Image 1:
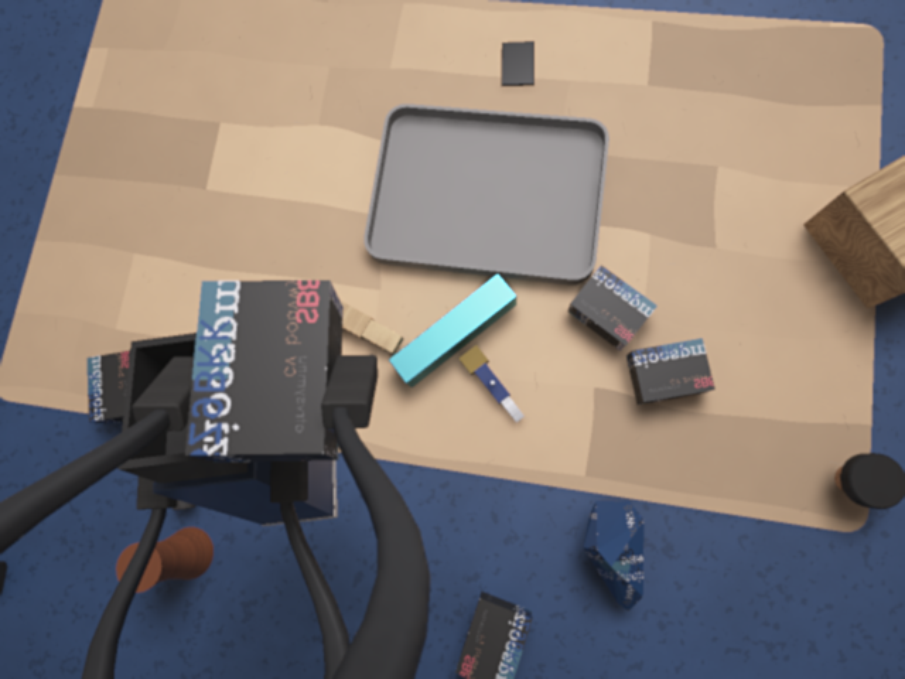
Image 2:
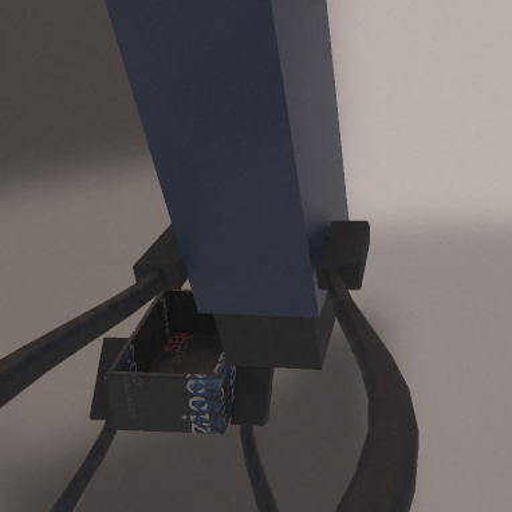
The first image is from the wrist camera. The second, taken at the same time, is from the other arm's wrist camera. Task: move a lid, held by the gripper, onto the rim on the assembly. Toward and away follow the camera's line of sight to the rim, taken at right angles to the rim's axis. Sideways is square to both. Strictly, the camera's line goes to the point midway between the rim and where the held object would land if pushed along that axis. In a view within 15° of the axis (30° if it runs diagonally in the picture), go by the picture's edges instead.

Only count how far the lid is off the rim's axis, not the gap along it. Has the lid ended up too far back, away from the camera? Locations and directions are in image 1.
No
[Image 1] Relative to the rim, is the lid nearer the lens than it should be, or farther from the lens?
Nearer
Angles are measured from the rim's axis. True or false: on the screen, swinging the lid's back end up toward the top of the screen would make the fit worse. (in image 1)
False
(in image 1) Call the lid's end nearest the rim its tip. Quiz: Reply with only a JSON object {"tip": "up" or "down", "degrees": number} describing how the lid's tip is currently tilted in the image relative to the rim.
{"tip": "up", "degrees": 2}
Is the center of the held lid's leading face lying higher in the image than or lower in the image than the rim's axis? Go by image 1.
higher
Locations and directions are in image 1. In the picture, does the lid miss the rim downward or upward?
It misses upward in the picture.
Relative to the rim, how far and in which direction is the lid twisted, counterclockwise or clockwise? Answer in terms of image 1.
It's twisted 6° clockwise.
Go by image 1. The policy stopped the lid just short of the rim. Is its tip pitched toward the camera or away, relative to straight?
Its tip is pitched away from the camera.
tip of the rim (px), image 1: (171, 396)
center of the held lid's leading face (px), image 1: (282, 381)
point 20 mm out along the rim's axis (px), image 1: (131, 373)
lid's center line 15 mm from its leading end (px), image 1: (267, 369)
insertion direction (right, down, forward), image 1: [0.09, 0.38, 0.92]
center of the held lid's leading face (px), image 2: (187, 328)
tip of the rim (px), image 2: (291, 319)
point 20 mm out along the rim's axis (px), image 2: (300, 363)
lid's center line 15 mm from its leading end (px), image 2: (191, 365)
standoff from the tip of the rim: 4 mm
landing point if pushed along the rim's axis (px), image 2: (184, 318)
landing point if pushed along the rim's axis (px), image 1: (287, 386)
